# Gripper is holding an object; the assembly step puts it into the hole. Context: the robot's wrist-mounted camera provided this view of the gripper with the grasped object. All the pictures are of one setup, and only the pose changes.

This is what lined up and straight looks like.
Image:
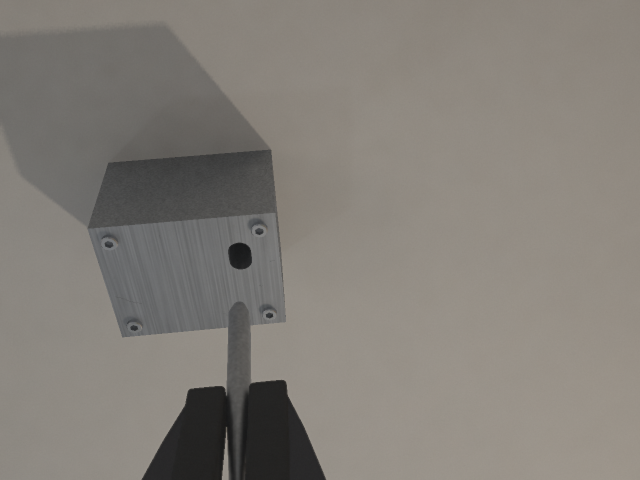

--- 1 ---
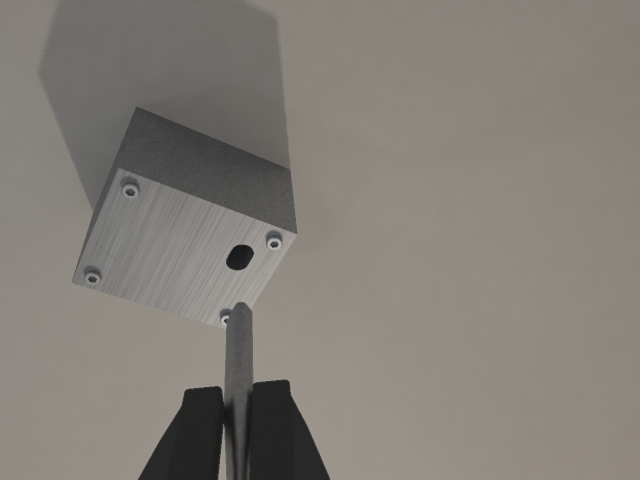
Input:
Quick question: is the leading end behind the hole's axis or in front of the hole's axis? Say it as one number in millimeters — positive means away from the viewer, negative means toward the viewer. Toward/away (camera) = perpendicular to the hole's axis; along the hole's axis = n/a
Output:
0.4

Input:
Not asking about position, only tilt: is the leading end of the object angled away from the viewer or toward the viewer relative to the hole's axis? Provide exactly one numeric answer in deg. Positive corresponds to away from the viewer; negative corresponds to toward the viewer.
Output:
0

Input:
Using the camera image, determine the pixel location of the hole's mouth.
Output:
x=239, y=257

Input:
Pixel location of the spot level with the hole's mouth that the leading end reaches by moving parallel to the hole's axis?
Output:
x=239, y=258

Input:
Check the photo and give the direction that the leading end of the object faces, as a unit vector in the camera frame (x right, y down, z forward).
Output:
[-0.09, -0.61, 0.79]

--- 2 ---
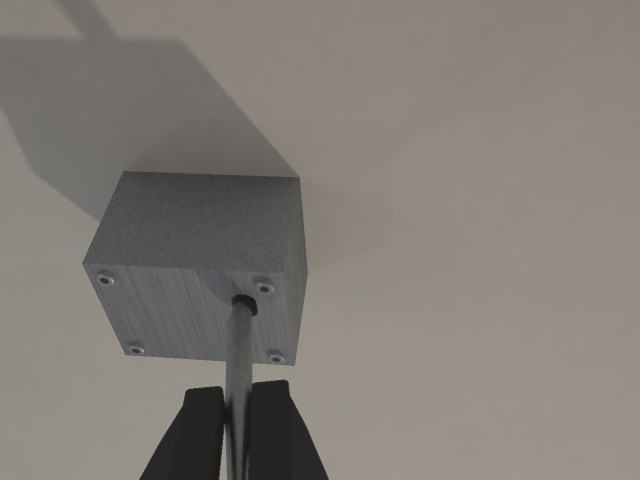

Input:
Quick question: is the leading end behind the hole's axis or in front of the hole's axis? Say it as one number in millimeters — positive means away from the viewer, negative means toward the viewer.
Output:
0.7

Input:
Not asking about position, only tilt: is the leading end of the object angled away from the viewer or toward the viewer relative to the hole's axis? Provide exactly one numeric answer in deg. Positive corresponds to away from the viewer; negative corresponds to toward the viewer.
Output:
12

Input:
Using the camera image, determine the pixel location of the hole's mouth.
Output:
x=244, y=305

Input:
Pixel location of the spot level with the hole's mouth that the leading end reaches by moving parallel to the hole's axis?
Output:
x=239, y=306

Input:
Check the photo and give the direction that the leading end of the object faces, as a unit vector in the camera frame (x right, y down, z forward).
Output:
[-0.09, -0.61, 0.79]

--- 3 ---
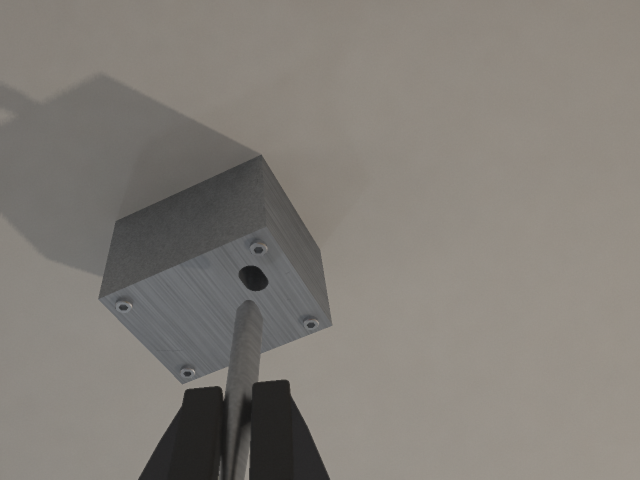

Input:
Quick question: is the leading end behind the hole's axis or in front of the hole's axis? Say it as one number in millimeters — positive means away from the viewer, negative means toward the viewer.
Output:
1.0

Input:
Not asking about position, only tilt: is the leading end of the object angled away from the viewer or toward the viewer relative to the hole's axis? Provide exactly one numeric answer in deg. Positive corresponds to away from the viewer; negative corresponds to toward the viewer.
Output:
0

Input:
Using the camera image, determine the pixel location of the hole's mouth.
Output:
x=253, y=278

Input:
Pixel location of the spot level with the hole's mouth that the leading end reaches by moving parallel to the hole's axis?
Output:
x=250, y=281

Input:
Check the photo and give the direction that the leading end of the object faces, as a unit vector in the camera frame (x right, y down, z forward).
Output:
[0.00, -0.63, 0.78]

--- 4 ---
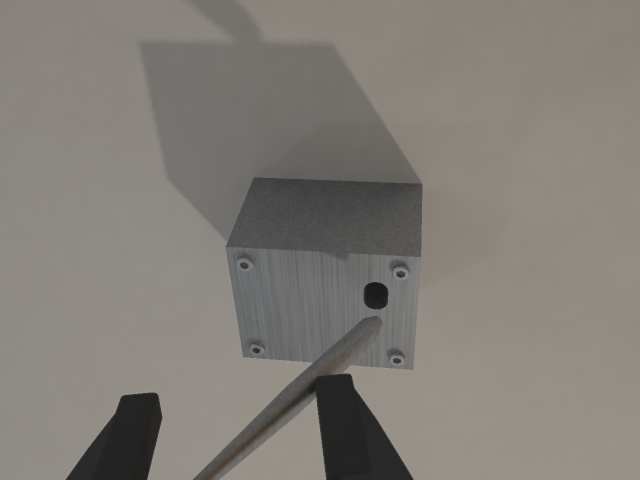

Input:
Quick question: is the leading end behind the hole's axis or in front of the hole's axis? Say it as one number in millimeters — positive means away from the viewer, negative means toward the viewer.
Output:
-1.0

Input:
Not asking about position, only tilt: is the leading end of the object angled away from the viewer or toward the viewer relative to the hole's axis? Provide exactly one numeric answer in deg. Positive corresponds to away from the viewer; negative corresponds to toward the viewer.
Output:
0

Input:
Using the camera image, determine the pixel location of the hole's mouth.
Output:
x=375, y=296

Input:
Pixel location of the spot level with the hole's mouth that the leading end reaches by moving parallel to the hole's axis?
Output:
x=379, y=293

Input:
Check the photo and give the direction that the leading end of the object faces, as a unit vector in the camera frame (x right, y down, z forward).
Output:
[0.64, -0.46, 0.62]

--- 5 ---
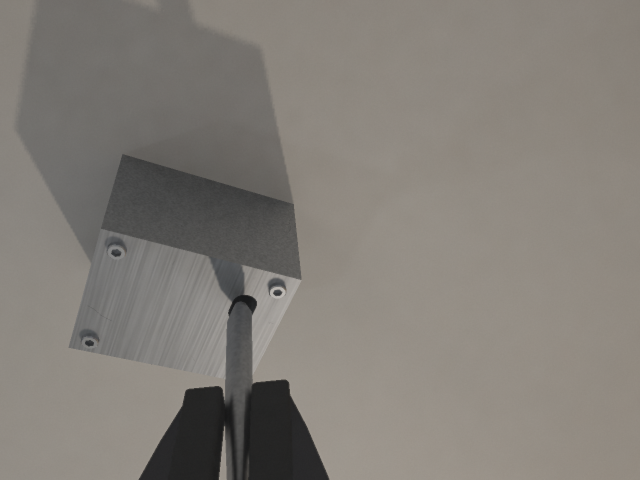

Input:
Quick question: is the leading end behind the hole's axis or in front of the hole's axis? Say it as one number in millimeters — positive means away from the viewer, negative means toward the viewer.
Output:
-2.0

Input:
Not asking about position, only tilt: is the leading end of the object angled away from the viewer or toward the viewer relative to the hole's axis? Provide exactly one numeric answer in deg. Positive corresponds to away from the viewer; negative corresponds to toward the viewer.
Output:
0

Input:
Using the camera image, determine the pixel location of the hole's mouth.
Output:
x=242, y=308

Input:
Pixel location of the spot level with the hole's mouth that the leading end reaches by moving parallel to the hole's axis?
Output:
x=239, y=303

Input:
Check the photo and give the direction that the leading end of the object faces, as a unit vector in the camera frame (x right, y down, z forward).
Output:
[-0.09, -0.61, 0.79]
